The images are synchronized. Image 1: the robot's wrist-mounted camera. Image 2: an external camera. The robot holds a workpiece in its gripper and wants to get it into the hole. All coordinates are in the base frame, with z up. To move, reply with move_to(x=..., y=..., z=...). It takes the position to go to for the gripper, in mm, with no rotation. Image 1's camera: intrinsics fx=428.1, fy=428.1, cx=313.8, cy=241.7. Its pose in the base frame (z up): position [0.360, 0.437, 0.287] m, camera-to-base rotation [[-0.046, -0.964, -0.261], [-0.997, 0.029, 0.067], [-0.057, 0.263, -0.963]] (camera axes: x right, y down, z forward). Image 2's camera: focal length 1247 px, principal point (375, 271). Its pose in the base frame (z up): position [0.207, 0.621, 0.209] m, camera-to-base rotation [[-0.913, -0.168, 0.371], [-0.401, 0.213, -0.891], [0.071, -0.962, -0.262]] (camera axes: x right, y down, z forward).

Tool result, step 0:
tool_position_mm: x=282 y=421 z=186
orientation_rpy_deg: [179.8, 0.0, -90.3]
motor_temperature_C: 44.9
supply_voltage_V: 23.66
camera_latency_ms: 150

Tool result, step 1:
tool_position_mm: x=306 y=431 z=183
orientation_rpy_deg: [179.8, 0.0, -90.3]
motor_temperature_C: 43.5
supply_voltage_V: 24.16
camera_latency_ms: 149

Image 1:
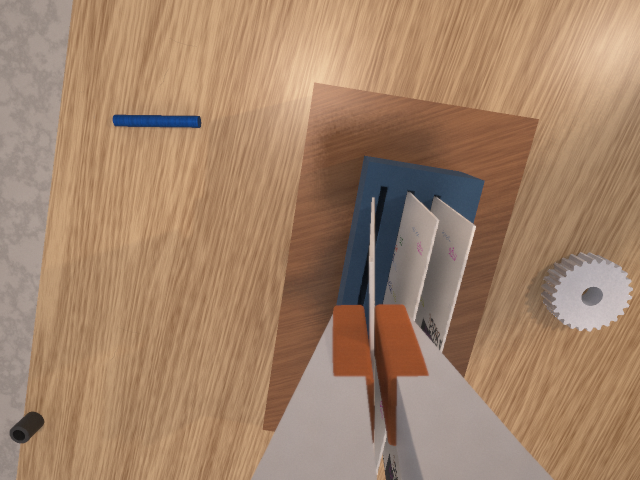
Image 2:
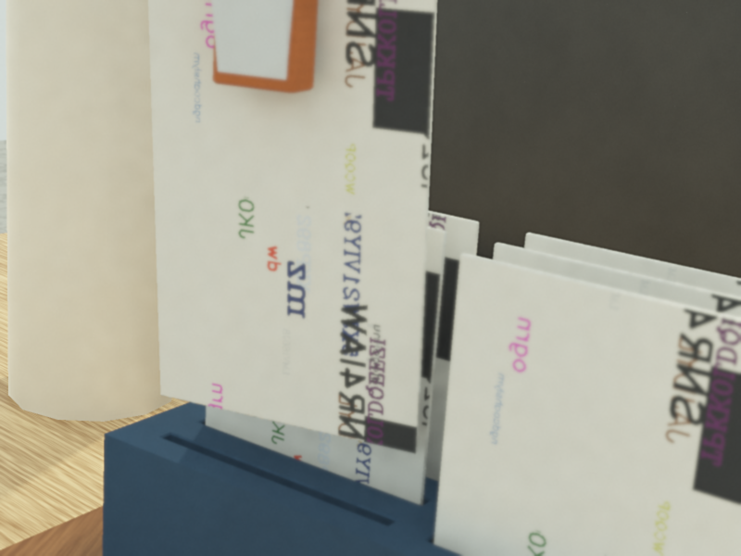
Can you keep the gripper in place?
move_to(x=306, y=431, z=183)

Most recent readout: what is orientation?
[179.8, 0.0, -90.3]
